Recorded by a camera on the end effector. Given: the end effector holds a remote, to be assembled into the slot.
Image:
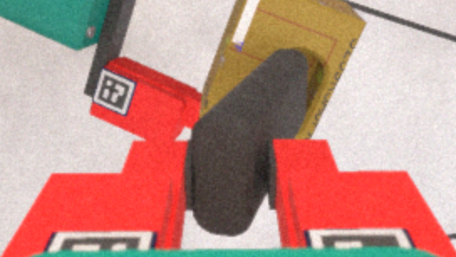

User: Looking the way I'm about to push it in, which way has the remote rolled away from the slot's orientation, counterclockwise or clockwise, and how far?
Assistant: Counterclockwise, 21.2°.

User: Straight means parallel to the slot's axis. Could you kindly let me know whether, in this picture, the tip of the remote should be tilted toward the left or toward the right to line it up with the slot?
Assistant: The tip should be tilted toward the left.

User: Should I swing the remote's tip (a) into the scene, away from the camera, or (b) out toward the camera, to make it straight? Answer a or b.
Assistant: b

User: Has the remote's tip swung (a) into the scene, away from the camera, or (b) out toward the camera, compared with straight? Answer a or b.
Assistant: a

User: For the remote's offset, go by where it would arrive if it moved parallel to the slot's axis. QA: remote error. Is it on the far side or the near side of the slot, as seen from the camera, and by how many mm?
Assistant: Near side, 4.0 mm
